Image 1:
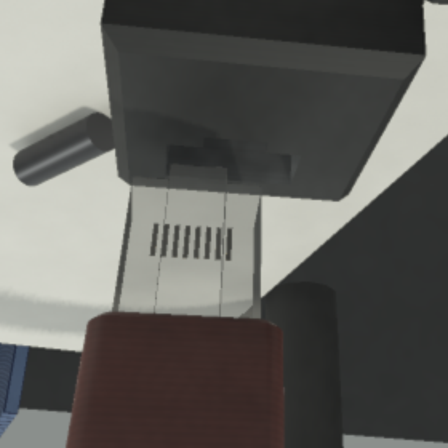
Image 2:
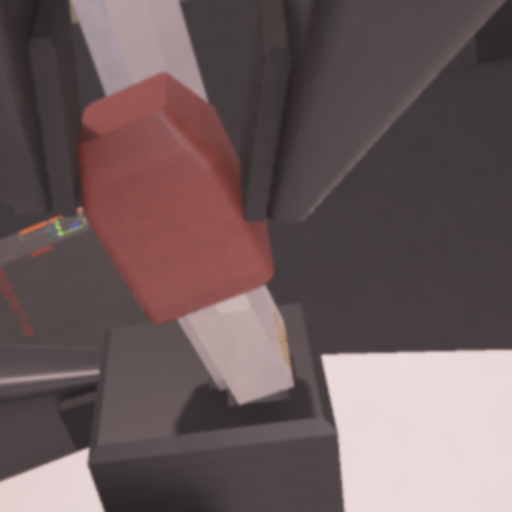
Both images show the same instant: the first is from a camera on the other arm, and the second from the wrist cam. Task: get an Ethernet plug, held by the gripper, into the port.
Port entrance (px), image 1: [231, 165]
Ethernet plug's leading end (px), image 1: [195, 201]
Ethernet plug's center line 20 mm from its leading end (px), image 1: [178, 419]
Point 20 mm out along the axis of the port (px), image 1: [215, 392]
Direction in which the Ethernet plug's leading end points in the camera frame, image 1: [-0.02, -0.70, 0.72]
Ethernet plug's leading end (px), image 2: [263, 362]
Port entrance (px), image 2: [255, 367]
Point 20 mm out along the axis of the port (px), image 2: [233, 233]
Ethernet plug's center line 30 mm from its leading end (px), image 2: [148, 154]
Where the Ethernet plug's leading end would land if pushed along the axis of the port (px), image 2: [266, 383]
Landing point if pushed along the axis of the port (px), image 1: [198, 167]
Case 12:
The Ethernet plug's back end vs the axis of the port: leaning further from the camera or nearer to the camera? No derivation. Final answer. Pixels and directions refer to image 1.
Nearer
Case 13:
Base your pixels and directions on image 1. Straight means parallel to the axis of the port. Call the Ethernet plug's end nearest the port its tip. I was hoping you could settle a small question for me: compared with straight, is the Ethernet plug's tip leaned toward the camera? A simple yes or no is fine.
No
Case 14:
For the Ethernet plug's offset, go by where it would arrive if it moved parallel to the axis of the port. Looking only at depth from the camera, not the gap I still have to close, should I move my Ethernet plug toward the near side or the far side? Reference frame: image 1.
Toward the near side.
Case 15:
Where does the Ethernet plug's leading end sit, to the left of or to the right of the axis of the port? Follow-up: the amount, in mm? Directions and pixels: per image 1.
Left, 3.0 mm
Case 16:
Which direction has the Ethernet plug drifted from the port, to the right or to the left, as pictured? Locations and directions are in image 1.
It has drifted to the left.
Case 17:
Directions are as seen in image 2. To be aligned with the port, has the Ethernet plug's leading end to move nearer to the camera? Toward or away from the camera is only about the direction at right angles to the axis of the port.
No
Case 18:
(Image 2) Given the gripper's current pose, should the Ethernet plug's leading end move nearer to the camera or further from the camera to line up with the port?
Further
